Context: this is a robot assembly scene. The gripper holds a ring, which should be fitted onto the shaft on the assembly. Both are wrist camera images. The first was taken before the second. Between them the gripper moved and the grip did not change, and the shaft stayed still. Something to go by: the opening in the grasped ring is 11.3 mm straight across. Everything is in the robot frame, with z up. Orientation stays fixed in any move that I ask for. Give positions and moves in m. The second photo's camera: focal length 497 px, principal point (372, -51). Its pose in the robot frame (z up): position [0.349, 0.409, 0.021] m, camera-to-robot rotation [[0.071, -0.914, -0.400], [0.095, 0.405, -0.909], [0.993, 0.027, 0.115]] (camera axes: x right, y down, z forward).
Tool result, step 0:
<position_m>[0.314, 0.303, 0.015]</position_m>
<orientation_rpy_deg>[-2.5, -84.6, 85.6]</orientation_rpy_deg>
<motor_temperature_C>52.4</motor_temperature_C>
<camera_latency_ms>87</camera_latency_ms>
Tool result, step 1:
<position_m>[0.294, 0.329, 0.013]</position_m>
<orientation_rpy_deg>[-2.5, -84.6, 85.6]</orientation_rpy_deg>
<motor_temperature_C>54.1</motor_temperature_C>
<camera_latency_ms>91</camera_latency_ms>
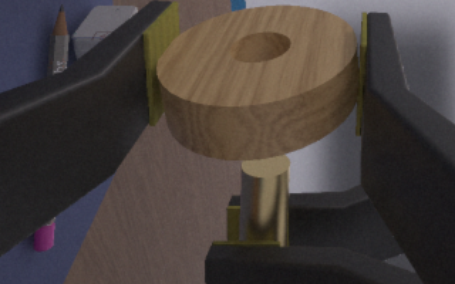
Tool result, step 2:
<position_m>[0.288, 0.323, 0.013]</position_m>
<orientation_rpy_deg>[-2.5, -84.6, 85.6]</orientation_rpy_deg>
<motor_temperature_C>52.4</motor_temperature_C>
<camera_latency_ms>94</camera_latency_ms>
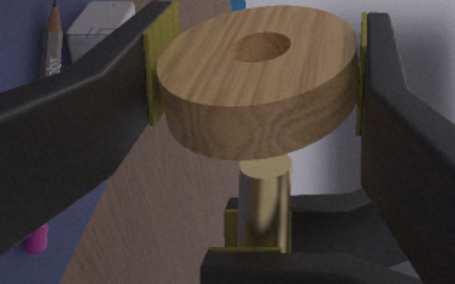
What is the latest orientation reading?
[-2.5, -84.6, 85.6]
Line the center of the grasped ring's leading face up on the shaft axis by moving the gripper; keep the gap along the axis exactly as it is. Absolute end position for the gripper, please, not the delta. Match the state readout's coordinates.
[0.287, 0.321, 0.013]
